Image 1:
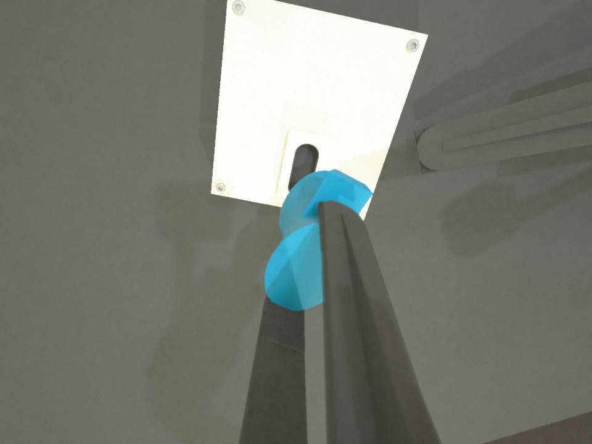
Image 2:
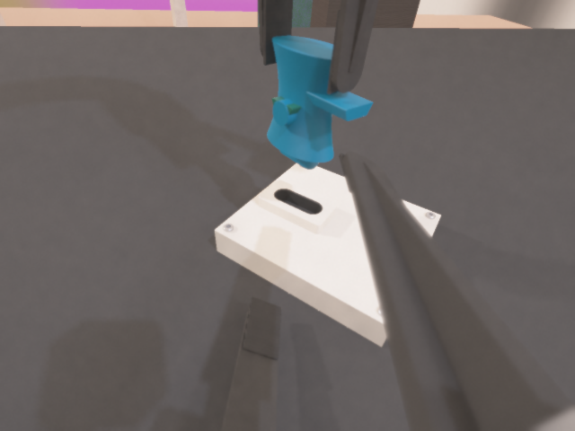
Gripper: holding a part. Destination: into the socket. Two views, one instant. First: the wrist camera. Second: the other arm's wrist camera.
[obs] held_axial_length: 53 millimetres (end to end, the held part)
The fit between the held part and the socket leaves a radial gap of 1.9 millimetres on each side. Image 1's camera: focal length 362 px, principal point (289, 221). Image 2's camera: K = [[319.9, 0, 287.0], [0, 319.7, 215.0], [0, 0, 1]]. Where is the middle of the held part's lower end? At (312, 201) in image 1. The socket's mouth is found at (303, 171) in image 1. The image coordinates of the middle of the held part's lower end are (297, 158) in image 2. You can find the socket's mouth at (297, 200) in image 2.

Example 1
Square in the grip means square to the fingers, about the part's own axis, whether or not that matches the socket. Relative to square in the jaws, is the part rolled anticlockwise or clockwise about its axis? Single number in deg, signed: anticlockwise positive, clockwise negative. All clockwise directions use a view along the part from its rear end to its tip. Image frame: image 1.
-1

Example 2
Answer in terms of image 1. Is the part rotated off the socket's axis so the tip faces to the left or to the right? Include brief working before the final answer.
Tip at (312, 201)
50 mm back along its center line: (307, 264)
If it were straight, that would be at (313, 267)
The difference has a component of 6.1 px to the left
At about 2.84 px/mm, that's 6.1 / 2.84 = 2.1 mm
Its rear end leans asin(2.1 / 50) = 2° that way, so its tip points to the right
=> Right

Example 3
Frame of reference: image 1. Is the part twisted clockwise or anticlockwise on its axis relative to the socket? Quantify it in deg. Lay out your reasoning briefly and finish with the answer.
Across its tip, its midline runs from (306, 197) to (319, 204)
Matched to the socket, that would run from (305, 199) to (320, 202)
So it's rolled about 16° clockwise
=> 16 deg clockwise

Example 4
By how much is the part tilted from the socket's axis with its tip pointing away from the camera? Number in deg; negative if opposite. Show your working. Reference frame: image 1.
Tip at (312, 201)
50 mm back along its center line: (307, 264)
If it were straight, that would be at (313, 267)
The difference has a component of 2.3 px nearer to the camera
At about 2.25 px/mm, that's 2.3 / 2.25 = 1.0 mm
Its rear end leans asin(1.0 / 50) = 1° that way, so its tip points further from the camera
=> 1

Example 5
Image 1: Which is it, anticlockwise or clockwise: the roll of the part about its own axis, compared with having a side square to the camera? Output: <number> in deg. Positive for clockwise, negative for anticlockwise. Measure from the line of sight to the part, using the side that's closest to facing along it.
24

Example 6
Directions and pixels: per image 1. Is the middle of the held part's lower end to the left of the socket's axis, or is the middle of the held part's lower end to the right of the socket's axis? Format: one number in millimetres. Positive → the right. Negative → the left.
5.2

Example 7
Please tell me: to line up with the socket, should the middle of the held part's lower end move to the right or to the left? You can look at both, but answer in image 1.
Left
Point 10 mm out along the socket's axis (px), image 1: (302, 179)
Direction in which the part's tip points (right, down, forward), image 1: [0.09, -0.50, 0.86]
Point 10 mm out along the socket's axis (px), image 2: (299, 187)
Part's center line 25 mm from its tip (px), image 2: (303, 112)
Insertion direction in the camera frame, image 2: [-0.06, 0.74, 0.66]
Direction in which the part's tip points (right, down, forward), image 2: [-0.09, 0.76, 0.64]
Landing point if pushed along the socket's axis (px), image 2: (293, 205)
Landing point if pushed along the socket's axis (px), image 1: (312, 173)
